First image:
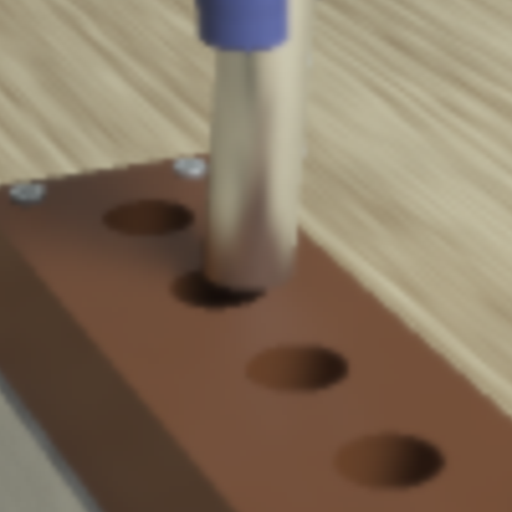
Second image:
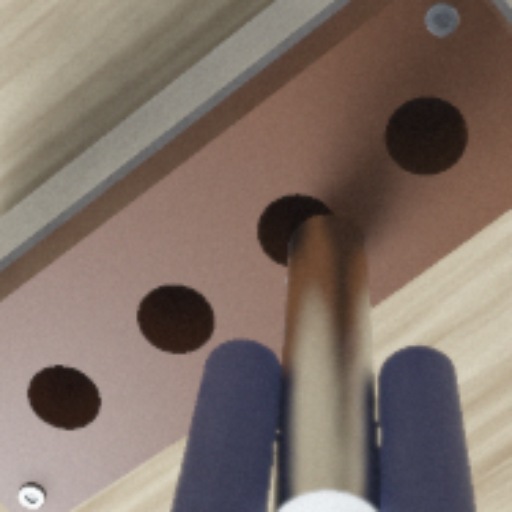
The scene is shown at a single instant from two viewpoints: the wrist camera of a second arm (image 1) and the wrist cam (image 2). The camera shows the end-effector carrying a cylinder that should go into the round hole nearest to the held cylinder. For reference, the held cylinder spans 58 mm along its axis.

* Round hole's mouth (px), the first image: (218, 287)
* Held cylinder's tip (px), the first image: (247, 270)
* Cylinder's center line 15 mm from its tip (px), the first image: (256, 148)
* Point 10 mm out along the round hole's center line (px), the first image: (216, 206)
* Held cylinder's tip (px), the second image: (327, 249)
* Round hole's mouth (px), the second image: (297, 231)
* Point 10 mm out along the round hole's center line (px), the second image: (294, 261)
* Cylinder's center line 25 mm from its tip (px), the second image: (327, 348)
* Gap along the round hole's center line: 0.6 mm
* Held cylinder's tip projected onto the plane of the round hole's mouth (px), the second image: (327, 247)
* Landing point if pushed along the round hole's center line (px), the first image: (247, 275)
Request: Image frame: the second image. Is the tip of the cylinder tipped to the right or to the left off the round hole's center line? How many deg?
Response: 1 degree left
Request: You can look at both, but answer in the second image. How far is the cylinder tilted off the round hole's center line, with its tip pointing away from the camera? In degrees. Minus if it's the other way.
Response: -4
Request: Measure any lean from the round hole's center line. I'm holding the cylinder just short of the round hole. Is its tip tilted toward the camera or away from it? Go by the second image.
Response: Toward the camera.
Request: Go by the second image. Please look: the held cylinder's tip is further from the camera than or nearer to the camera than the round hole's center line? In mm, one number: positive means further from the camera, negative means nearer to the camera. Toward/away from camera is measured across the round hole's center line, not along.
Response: 1.9
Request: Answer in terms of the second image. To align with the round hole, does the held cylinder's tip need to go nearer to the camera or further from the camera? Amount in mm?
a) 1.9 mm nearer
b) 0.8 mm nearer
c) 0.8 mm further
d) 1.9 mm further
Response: a
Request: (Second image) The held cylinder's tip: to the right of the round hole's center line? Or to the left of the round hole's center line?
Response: Right
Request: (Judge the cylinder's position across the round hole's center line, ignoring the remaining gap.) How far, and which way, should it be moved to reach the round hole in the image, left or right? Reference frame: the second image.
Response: 4.1 mm left
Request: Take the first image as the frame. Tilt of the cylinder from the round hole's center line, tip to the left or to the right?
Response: Left
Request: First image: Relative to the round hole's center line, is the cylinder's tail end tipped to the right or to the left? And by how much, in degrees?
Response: 5 degrees right
